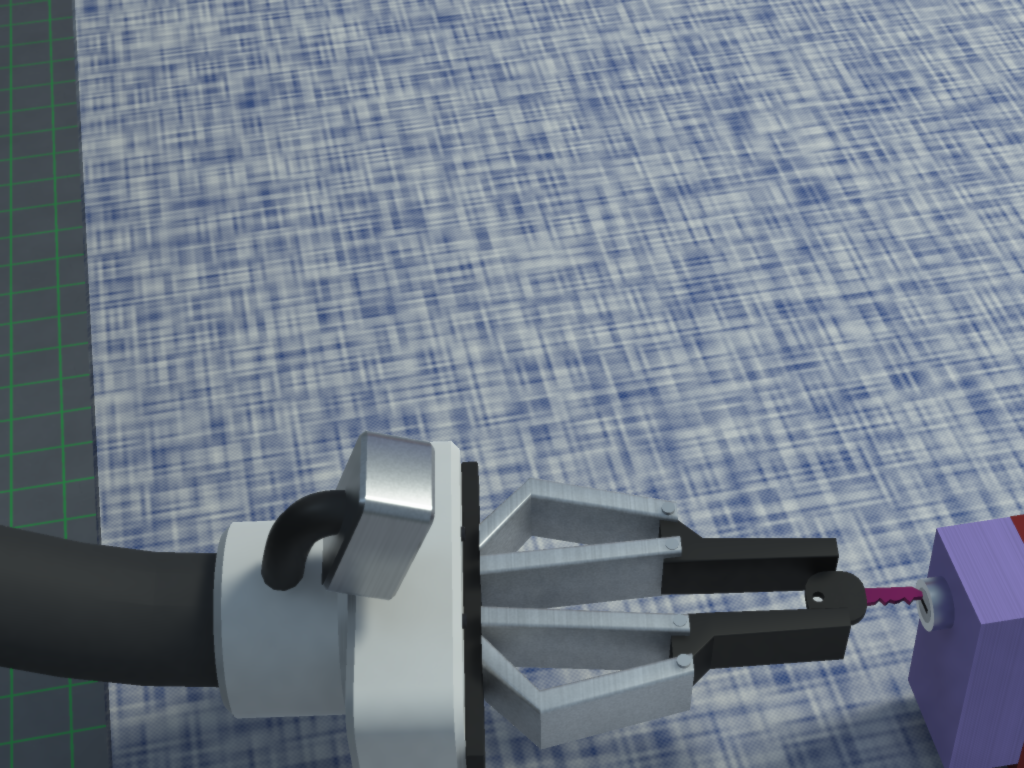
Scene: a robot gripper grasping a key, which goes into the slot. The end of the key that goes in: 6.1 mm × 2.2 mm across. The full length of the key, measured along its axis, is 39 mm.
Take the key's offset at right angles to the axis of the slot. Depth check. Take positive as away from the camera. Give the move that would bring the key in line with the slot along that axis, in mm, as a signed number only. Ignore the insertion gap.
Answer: +4.8
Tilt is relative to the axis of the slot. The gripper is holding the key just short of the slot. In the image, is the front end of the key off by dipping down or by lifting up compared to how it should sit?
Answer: down
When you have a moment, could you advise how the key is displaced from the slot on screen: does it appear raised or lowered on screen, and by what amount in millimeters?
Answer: Raised, 3.3 mm
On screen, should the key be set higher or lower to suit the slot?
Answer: lower
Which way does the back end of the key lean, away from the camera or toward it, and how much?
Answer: Away from the camera, 5 degrees.
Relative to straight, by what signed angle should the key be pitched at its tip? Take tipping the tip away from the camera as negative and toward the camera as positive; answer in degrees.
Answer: -5°
